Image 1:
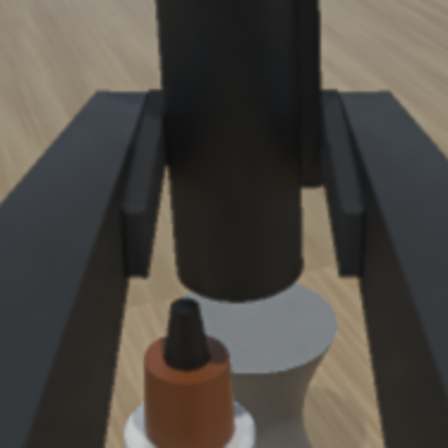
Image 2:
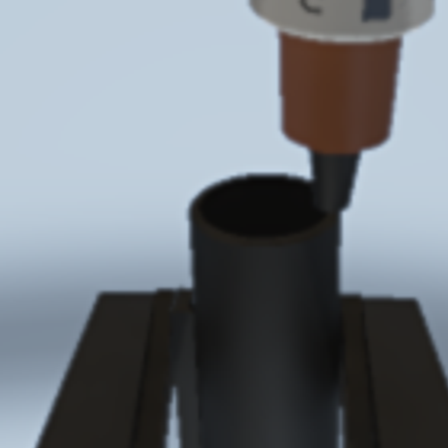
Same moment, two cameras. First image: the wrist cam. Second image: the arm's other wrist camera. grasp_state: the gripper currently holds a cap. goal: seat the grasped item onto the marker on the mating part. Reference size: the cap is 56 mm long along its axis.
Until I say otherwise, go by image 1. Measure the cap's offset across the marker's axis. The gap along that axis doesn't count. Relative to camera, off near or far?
Far
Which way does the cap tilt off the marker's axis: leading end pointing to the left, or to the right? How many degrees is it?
Right, 2 degrees
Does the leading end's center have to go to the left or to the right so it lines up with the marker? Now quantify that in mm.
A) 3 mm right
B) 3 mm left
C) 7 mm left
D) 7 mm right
C
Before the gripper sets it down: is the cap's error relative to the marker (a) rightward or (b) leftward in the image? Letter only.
a
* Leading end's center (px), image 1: [239, 268]
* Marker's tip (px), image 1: [184, 305]
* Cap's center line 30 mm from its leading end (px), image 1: [228, 39]
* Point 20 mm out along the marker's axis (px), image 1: [180, 159]
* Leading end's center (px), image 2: [264, 205]
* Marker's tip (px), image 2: [332, 203]
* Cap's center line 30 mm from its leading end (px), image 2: [270, 439]
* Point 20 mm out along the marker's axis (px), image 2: [323, 371]
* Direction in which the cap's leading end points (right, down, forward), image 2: [-0.03, -0.85, -0.53]
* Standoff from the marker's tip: 3 mm
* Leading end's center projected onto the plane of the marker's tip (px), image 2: [265, 182]
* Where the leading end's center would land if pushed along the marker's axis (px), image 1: [240, 286]
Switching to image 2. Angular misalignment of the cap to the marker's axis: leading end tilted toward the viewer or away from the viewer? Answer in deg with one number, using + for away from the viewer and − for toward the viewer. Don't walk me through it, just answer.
0
